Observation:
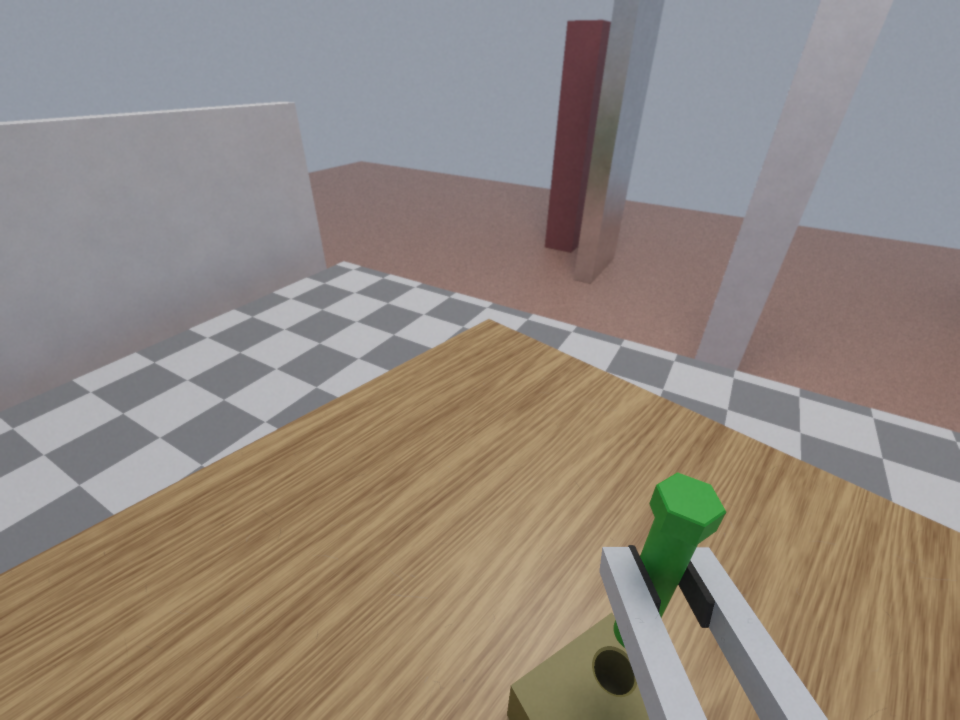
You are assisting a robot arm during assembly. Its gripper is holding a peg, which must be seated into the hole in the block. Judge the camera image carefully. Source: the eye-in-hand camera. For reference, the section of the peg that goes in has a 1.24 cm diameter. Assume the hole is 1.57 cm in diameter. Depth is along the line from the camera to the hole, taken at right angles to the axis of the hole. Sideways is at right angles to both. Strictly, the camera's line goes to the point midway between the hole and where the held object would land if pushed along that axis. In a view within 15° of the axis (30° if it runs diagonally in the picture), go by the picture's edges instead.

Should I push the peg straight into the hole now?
Yes. It's lined up and straight, so guide it straight in.
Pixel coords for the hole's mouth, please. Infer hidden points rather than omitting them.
(614, 670)
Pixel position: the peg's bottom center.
(630, 633)
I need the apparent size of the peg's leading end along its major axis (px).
36 px
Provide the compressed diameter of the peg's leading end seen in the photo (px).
27 px
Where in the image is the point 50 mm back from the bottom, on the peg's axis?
(665, 553)
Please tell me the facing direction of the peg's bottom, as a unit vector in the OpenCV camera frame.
[-0.02, 0.83, 0.56]
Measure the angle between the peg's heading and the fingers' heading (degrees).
74°
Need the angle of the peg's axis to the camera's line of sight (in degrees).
29°
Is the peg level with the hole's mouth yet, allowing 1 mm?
no
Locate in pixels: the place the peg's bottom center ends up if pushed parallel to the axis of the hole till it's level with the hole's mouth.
(615, 668)
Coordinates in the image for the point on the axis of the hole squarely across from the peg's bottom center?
(630, 635)
